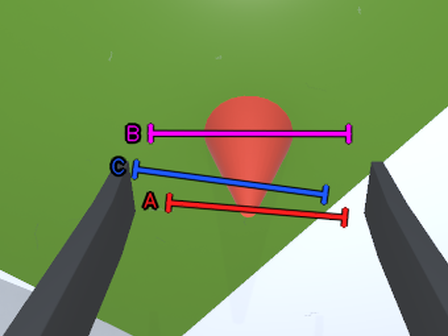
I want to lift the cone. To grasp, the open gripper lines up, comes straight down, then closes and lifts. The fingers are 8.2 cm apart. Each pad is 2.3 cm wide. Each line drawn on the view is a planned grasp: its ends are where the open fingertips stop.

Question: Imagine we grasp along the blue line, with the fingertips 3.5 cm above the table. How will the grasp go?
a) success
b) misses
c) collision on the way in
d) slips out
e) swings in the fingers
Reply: a
